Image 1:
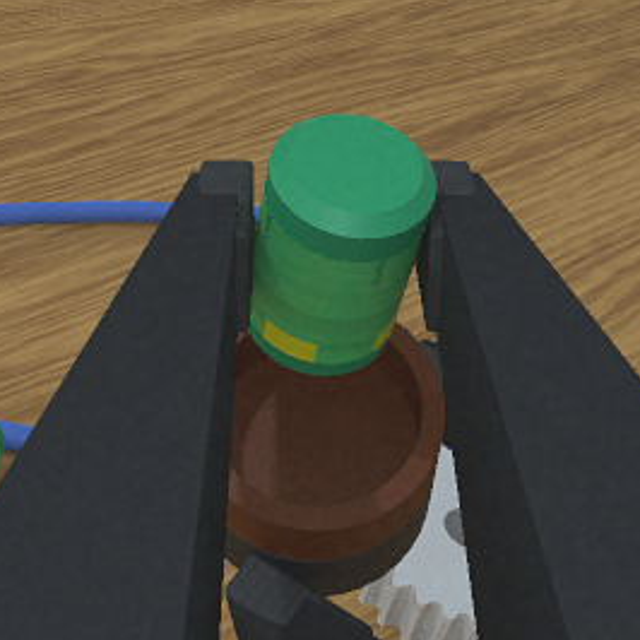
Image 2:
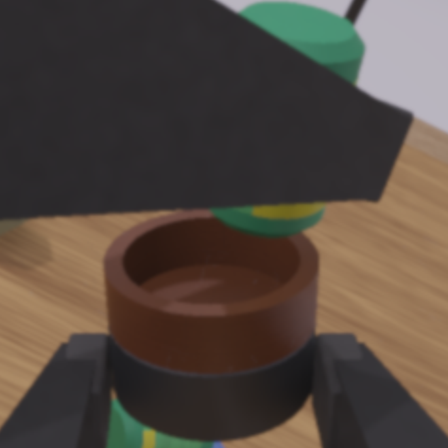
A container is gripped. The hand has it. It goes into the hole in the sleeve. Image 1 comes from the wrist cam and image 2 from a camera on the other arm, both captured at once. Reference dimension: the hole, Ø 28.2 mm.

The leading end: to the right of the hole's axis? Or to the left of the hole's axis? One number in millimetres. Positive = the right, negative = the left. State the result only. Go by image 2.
+7.6

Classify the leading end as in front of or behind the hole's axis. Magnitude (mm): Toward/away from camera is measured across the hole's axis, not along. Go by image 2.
5.9 mm behind

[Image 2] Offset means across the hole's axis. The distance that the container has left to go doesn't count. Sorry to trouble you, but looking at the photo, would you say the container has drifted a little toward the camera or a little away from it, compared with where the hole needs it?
away

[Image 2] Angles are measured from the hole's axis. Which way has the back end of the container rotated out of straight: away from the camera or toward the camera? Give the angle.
Toward the camera, 3°

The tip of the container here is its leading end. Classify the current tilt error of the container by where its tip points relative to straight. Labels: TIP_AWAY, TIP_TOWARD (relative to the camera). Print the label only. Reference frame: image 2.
TIP_AWAY

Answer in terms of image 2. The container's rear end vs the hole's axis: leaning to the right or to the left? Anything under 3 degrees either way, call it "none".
right

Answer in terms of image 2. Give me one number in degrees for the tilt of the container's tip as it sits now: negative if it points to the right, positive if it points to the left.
+10°
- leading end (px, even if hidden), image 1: (315, 321)
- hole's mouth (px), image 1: (316, 404)
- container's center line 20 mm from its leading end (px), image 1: (340, 223)
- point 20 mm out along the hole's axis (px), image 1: (318, 326)
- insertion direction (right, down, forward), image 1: [0.00, 0.64, 0.77]
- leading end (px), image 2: (259, 210)
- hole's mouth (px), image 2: (211, 257)
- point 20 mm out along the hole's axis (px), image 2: (209, 138)
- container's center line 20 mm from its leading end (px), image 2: (283, 94)
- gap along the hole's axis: 5.2 mm
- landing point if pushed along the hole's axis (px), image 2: (258, 239)
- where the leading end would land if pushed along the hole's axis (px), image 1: (315, 340)

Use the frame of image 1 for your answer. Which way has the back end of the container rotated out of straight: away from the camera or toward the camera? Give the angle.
Away from the camera, 6°

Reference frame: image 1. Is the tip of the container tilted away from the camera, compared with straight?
No
